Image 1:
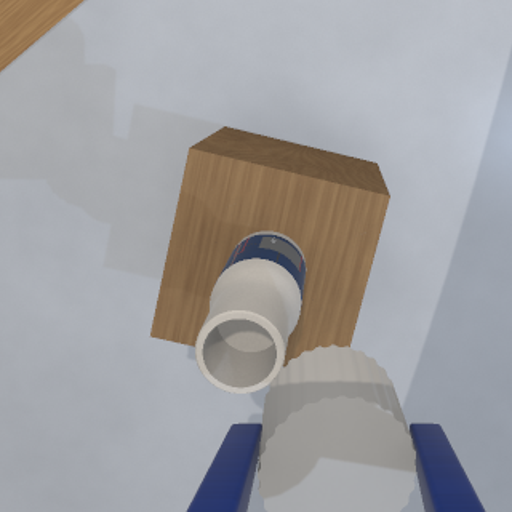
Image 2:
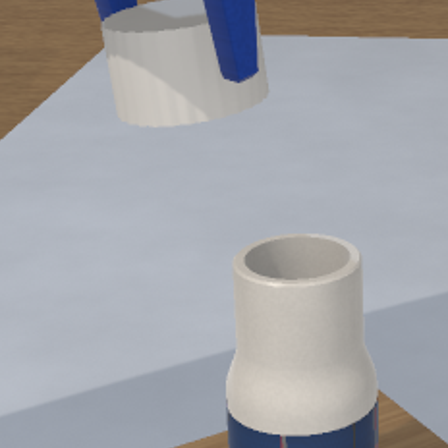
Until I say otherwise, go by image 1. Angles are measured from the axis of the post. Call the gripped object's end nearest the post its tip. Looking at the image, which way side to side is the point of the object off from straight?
Left

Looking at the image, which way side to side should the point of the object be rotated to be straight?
Right

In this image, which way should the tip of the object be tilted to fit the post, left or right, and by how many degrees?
Right, 4 degrees

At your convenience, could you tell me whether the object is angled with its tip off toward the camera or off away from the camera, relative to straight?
Away

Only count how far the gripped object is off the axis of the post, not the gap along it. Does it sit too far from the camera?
No.

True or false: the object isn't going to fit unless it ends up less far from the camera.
False

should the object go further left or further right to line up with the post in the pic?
further left
